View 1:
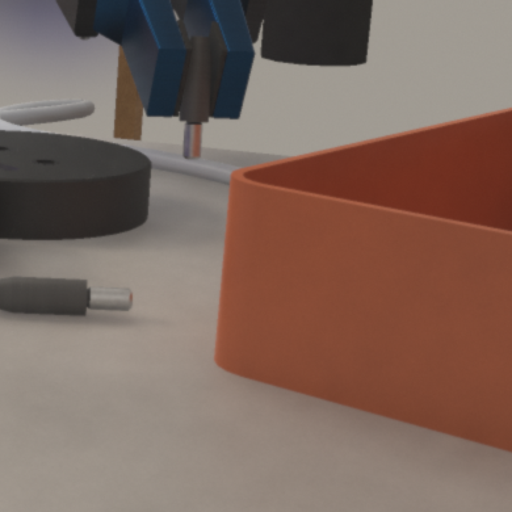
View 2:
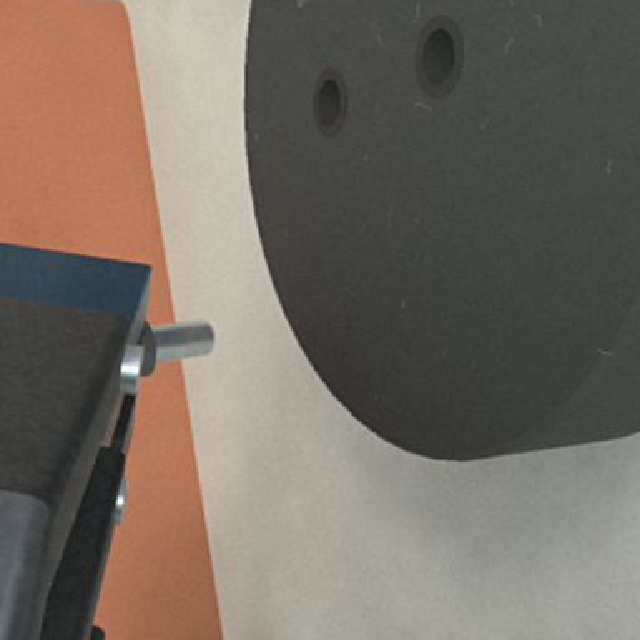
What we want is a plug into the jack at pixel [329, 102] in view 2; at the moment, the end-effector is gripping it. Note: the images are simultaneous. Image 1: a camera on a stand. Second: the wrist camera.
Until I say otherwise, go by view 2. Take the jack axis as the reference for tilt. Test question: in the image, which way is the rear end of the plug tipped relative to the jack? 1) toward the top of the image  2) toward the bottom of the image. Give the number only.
2
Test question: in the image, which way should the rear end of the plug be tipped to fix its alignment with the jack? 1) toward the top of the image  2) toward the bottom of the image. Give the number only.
1
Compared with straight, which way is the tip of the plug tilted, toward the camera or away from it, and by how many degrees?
Away from the camera, 6°
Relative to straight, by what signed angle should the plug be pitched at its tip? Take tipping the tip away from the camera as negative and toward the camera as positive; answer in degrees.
+6°
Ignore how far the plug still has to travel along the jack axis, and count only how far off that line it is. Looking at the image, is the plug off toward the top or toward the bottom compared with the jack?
It's off toward the bottom of the image.
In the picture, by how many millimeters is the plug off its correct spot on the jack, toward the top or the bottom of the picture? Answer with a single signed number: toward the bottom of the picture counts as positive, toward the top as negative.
+31 mm
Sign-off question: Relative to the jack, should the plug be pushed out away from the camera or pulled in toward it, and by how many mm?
In toward the camera, 31 mm
